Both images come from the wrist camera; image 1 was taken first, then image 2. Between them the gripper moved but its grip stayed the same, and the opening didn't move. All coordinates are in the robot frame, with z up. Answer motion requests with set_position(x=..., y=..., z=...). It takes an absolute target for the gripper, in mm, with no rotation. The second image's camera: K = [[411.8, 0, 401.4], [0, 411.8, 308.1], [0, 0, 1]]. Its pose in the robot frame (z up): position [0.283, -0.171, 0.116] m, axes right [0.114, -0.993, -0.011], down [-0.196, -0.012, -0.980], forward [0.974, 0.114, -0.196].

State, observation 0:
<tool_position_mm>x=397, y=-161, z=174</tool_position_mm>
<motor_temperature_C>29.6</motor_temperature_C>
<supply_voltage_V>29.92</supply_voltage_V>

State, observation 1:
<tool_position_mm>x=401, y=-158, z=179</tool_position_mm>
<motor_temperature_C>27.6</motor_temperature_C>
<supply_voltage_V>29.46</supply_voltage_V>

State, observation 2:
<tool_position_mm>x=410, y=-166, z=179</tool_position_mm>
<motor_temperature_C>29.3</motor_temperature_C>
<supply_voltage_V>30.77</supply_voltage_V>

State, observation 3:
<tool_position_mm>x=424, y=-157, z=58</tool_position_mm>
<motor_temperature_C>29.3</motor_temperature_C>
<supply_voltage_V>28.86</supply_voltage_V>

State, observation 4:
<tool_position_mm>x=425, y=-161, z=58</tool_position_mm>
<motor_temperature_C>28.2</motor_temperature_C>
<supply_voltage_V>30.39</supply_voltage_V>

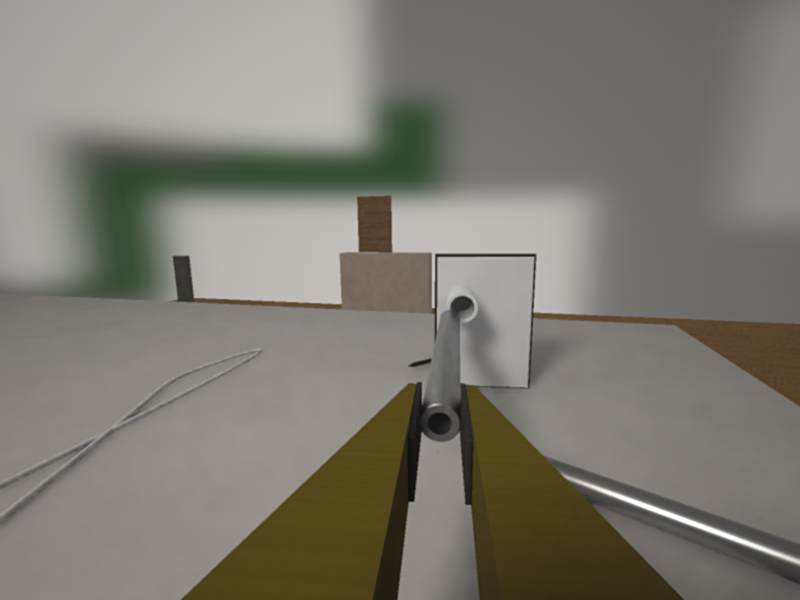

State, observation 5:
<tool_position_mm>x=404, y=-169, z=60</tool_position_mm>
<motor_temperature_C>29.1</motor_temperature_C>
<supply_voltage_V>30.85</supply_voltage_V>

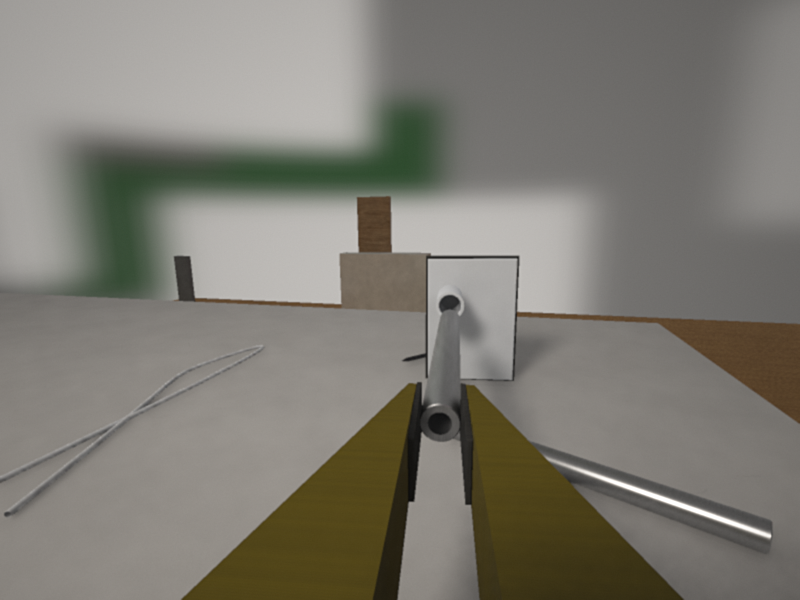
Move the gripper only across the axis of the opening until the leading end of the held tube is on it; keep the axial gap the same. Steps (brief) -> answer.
Now at x=404, y=-169, z=60
Move by x=0, y=0, z=4
x: 404 + 0 = 404
y: -169 + 0 = -169
z: 60 + 4 = 64
=> set_position(x=404, y=-169, z=64)
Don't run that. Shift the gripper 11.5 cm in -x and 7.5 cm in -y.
set_position(x=289, y=-244, z=60)
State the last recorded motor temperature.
29.1 C
